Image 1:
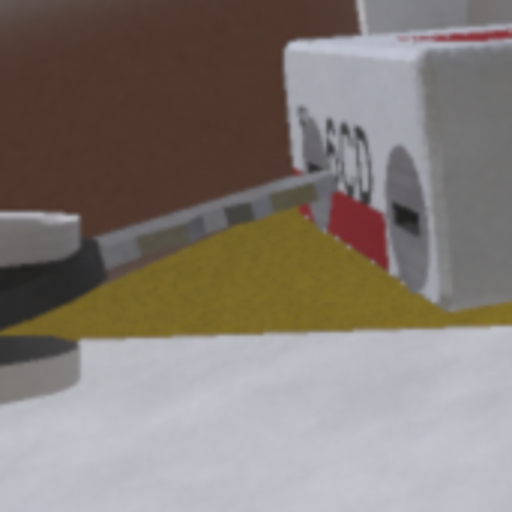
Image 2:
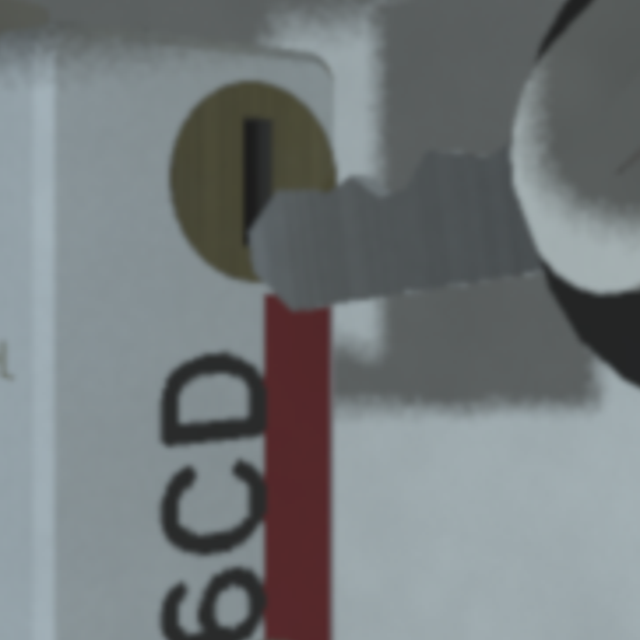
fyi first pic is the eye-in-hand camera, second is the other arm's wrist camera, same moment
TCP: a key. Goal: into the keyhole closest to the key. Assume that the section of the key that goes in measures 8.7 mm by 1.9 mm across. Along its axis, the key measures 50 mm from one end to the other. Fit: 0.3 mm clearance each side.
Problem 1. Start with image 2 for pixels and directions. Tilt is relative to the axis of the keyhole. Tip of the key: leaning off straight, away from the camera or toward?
Toward
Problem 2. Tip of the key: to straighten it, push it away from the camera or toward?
Away
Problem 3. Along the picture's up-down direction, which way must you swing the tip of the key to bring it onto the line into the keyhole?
Upward
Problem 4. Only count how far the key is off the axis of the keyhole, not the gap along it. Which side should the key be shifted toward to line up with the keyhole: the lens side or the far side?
the far side
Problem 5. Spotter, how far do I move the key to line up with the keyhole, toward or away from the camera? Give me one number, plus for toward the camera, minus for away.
-4.3 mm
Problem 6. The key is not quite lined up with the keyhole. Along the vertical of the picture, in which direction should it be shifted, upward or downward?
Upward
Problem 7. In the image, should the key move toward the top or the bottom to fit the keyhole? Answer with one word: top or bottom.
top
